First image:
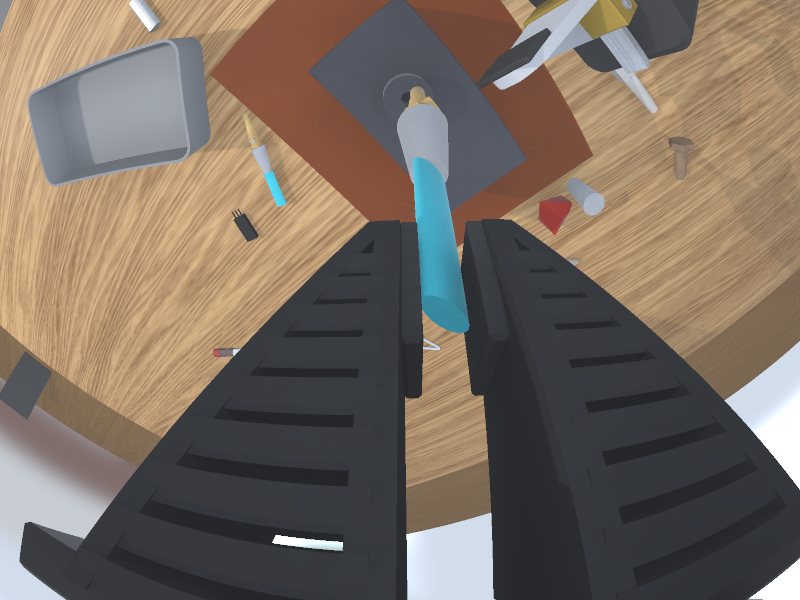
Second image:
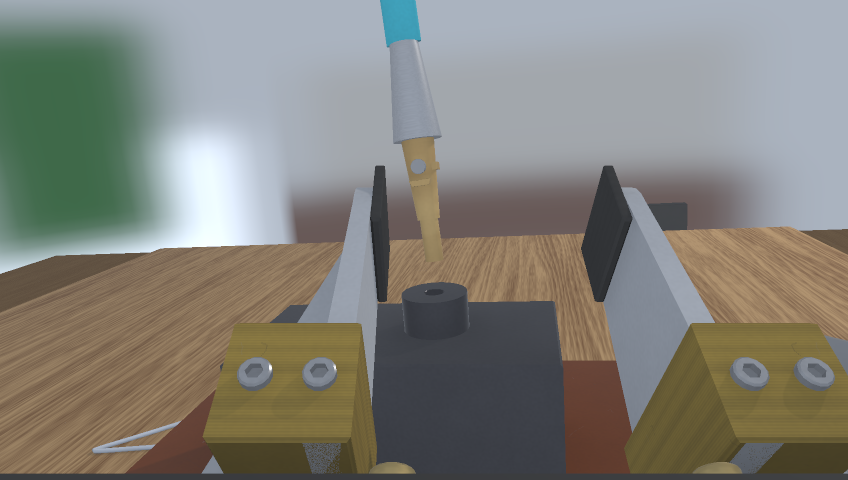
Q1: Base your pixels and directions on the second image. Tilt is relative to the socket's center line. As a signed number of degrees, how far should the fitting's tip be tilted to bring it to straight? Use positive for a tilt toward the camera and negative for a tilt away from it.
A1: -9°

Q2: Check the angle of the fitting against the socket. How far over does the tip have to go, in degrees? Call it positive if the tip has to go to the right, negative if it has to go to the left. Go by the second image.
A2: -4°

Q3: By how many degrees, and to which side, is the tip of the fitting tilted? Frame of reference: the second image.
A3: 4° to the right

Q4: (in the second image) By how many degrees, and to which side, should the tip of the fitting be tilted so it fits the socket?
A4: 4° to the left

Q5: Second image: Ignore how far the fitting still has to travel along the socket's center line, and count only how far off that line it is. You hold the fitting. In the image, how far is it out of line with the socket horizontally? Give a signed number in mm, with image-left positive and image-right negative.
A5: -0.7 mm

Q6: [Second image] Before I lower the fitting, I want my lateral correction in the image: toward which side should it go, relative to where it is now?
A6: The left.

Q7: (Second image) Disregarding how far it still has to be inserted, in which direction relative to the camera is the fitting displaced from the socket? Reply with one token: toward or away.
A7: toward
